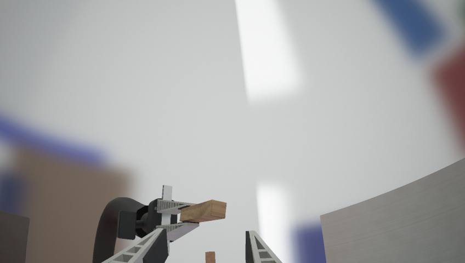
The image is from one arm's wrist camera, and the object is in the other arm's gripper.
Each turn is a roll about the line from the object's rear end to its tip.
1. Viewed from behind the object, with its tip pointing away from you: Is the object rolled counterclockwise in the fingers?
yes
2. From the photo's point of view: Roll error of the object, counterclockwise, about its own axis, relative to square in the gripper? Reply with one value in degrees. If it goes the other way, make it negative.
-6
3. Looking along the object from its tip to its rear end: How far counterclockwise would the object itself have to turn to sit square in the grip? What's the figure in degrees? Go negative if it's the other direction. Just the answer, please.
6
